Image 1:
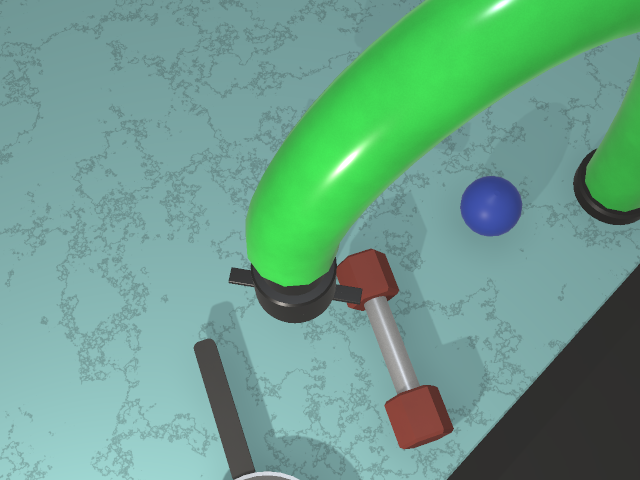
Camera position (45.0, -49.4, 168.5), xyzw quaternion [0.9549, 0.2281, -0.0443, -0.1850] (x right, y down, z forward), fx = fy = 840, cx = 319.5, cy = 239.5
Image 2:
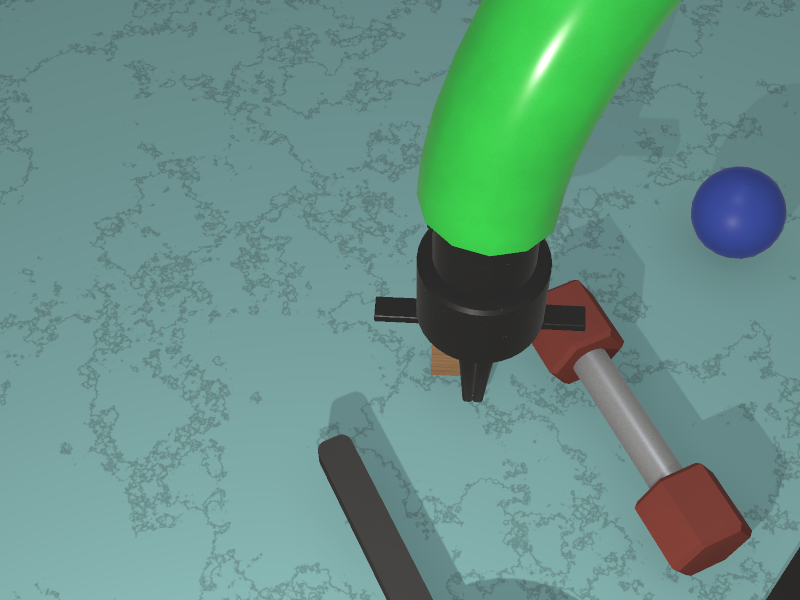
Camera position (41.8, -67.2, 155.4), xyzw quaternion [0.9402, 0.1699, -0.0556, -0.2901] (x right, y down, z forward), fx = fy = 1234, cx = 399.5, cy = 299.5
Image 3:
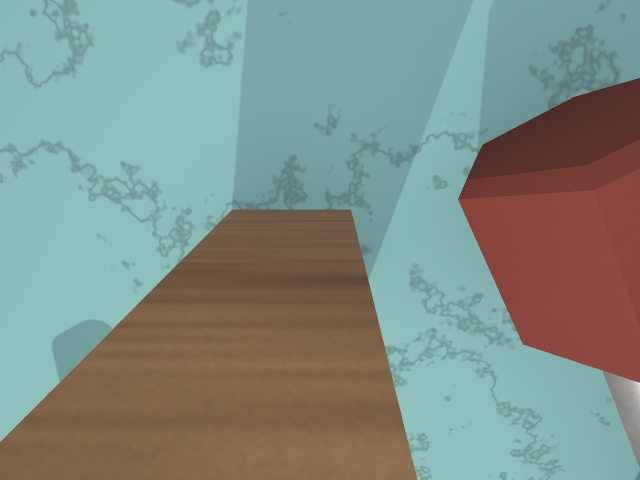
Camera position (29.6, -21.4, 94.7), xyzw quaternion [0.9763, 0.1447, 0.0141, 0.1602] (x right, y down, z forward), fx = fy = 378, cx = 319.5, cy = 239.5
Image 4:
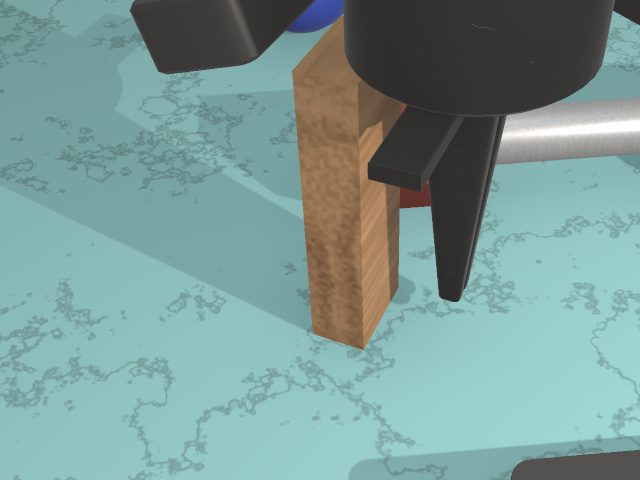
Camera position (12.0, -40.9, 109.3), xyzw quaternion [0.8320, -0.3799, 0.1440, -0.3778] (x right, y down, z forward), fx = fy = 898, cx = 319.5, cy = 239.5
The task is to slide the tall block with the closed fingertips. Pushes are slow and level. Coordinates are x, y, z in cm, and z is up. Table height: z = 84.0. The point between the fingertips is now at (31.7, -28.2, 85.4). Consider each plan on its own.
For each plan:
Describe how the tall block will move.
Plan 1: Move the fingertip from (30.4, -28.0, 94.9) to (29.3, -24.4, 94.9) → It starts to tip over.
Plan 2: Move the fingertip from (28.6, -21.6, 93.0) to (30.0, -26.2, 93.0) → It starts to tip over.
